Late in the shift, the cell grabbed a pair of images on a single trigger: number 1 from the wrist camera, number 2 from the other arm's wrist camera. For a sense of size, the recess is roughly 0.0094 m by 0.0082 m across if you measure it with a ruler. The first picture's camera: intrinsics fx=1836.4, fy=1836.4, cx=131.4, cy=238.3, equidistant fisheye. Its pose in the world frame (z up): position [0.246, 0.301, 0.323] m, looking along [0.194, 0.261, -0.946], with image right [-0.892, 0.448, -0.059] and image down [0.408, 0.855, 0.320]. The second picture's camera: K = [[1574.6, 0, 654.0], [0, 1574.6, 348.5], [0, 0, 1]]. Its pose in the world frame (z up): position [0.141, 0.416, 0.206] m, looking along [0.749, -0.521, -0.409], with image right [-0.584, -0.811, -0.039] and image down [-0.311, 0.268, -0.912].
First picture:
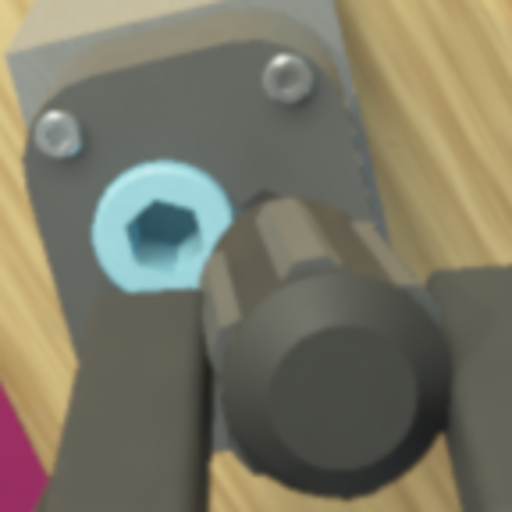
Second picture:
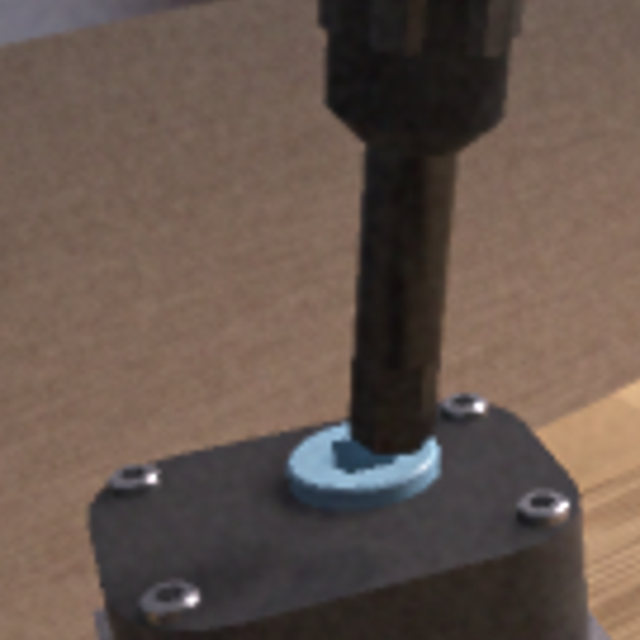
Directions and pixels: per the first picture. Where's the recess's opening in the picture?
(165, 237)
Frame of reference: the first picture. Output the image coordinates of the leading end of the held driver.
(266, 227)
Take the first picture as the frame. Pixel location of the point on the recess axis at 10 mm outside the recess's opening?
(161, 267)
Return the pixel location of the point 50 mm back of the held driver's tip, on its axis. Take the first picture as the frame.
(309, 321)
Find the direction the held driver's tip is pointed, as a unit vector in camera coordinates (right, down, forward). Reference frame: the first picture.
[0.00, -0.16, 0.99]
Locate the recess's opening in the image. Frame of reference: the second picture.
(362, 452)
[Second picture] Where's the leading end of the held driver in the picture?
(390, 439)
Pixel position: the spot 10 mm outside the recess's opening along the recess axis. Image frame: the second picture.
(351, 368)
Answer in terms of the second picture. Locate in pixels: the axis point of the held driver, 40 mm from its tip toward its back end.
(419, 45)
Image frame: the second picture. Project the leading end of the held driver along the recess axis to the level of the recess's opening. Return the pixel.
(398, 499)
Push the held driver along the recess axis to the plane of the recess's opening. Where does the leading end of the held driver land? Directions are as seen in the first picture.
(266, 207)
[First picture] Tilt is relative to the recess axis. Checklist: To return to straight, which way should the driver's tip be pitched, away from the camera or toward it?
The tip should be pitched 10° toward the camera.
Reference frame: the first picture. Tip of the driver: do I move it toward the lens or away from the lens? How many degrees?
Toward the lens, 10°
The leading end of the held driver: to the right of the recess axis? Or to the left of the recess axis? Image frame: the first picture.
Right
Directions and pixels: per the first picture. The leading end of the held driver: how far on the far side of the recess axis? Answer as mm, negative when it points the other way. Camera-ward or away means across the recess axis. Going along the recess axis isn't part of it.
-4
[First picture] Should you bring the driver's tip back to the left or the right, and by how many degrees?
The right, 3°
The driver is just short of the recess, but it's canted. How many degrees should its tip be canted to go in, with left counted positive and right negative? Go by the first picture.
-3°
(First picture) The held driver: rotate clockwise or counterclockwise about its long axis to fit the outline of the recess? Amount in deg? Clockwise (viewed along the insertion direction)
Counterclockwise, 9 degrees
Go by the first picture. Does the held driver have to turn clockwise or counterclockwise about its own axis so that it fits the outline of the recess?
Counterclockwise
